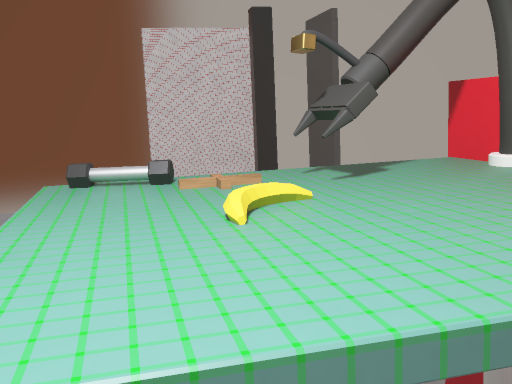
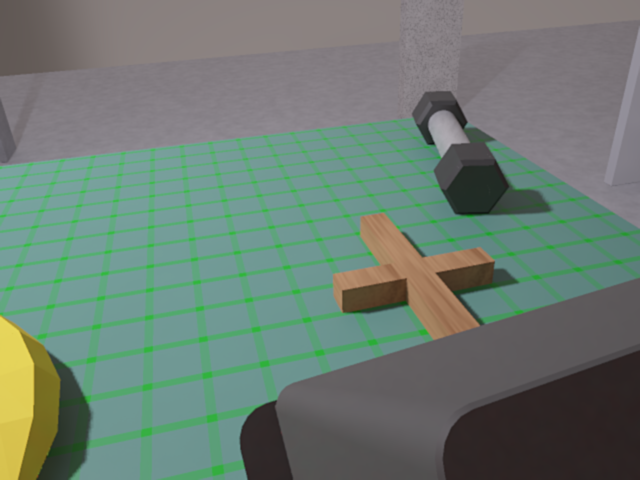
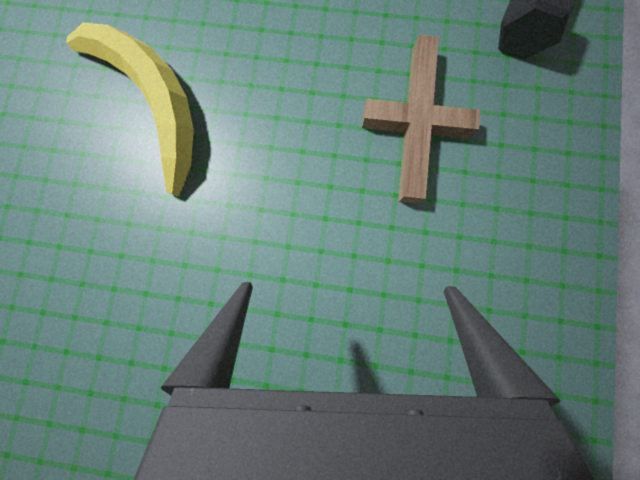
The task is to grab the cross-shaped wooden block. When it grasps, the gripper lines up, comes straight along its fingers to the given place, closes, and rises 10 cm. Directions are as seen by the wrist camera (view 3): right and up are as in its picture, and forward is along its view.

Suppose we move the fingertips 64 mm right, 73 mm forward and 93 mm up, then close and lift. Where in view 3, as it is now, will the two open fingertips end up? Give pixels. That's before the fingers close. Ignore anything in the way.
(358, 149) and (479, 150)

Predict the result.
It's held firmly, and lifts cleanly.
